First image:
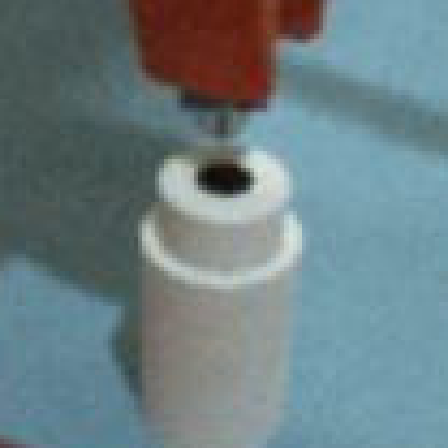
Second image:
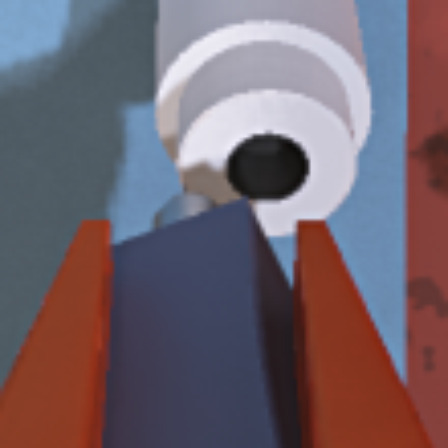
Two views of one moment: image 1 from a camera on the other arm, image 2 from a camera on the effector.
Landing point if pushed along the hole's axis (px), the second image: [189, 199]
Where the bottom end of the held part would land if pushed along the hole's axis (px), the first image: [221, 143]
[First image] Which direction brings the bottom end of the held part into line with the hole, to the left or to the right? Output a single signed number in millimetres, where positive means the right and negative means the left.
0.6
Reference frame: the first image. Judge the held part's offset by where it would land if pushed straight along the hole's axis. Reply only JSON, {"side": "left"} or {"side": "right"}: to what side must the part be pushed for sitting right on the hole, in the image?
{"side": "right"}
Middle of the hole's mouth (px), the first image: [224, 178]
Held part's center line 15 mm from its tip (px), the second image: [198, 334]
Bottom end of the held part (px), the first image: [222, 128]
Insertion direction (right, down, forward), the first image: [-0.08, 0.82, 0.56]
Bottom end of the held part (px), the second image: [189, 215]
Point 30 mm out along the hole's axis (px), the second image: [285, 420]
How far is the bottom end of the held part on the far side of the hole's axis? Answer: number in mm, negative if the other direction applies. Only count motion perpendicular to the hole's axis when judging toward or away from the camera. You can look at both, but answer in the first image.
7.4
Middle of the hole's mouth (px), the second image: [267, 168]
